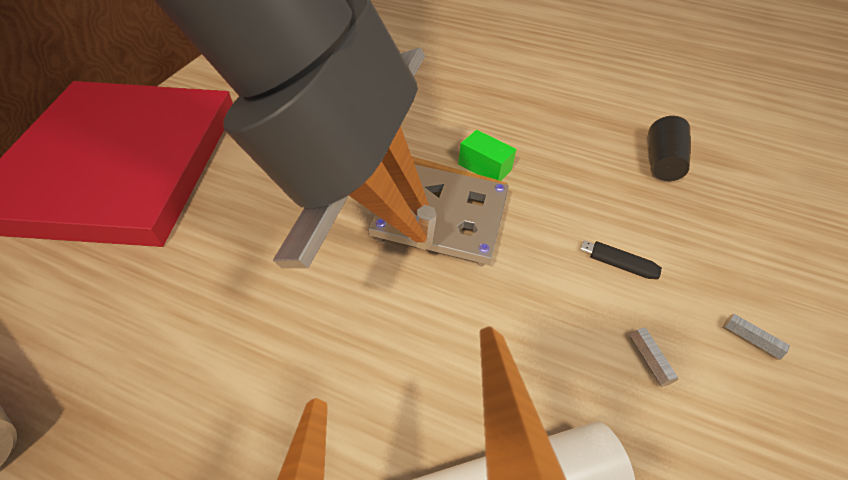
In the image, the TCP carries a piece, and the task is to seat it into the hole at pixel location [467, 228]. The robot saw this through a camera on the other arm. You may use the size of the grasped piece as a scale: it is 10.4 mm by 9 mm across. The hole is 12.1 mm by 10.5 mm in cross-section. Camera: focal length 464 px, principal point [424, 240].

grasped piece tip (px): [423, 242]
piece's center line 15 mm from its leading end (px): [425, 227]
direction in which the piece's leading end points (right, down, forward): [-0.06, 0.53, 0.85]
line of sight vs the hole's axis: 41°
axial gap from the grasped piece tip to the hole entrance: 7.7 mm
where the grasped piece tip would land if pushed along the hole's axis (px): [422, 250]

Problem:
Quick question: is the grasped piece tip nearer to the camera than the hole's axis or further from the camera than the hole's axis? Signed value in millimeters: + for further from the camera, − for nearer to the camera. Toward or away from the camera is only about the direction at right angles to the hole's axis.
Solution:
-20.7

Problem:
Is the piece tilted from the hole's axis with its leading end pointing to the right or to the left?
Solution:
left

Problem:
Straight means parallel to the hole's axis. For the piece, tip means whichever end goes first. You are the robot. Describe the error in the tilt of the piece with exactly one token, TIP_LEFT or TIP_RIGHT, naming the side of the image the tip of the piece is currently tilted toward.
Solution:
TIP_LEFT

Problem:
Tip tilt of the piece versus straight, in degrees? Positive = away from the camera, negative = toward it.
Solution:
+7°

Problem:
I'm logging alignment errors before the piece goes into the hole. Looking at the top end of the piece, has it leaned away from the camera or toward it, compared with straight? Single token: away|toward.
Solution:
toward

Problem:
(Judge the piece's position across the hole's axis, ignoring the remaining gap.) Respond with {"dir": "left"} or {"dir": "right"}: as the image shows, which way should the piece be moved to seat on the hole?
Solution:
{"dir": "right"}
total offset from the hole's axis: 32.1 mm
